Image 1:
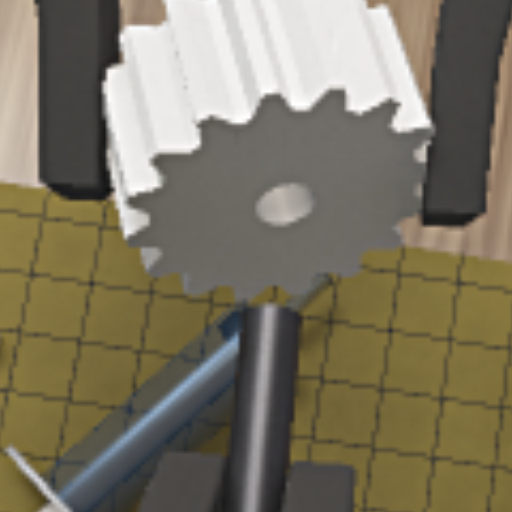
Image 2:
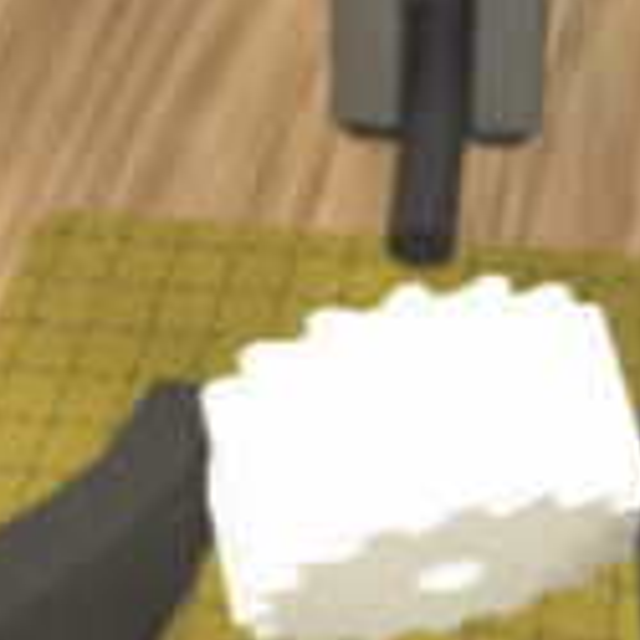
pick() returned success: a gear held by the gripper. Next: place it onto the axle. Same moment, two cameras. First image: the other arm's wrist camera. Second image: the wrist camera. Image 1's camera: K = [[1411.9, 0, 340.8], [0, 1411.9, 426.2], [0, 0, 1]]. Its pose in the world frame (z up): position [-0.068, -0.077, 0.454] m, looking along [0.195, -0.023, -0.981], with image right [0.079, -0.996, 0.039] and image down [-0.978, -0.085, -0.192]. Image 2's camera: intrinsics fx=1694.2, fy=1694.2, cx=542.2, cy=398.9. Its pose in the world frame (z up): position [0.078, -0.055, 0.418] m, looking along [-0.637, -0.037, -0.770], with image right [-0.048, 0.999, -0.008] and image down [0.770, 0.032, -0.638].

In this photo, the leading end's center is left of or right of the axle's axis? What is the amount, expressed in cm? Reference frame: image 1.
Right, 0.04 cm
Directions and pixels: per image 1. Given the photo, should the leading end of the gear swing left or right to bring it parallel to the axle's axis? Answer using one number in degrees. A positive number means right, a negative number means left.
-17
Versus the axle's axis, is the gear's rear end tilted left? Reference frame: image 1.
Yes
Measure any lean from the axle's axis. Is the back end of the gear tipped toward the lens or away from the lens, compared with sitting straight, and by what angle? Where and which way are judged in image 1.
Away from the lens, 14°
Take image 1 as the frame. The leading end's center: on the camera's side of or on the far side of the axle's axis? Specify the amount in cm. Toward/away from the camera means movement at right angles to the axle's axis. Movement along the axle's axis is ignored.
Far side, 0.13 cm
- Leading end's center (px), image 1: (286, 204)
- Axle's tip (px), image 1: (272, 316)
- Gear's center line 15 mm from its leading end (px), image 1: (256, 101)
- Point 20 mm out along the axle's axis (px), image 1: (288, 145)
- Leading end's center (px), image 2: (403, 381)
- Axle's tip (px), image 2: (420, 247)
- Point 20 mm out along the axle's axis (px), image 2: (399, 437)
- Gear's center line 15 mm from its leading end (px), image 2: (446, 545)
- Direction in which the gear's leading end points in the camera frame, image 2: [-0.26, -0.90, 0.35]
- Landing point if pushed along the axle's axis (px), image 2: (417, 257)
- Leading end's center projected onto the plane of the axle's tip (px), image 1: (275, 320)
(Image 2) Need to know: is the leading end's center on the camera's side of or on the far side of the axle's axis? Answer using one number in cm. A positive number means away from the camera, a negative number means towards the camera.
0.14
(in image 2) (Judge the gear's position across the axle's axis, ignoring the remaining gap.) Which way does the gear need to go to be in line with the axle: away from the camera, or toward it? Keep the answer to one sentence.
It needs to go toward the camera.
